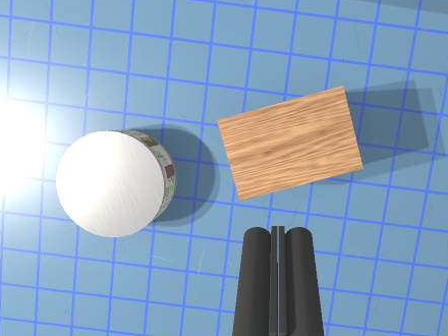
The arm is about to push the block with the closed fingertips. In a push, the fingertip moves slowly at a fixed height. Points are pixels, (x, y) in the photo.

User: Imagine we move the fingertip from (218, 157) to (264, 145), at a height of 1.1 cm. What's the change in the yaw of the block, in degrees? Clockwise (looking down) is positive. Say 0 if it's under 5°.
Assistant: 0
